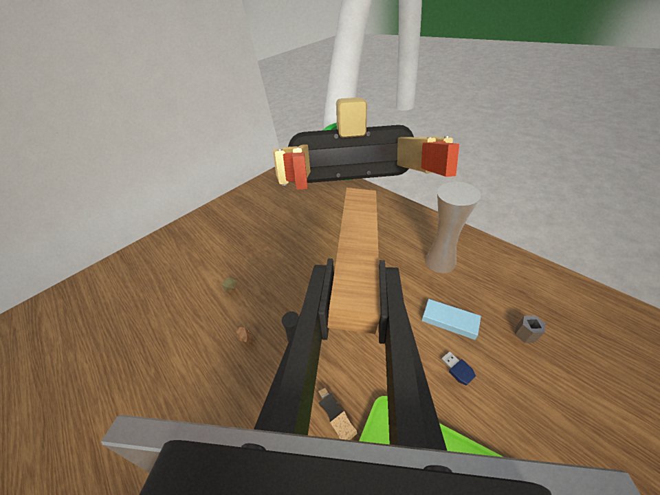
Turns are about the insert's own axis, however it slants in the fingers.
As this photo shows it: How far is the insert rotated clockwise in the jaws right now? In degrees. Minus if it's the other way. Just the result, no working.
7

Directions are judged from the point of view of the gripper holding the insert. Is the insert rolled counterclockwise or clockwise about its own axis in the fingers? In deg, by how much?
7° clockwise

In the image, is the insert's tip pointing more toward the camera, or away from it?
away
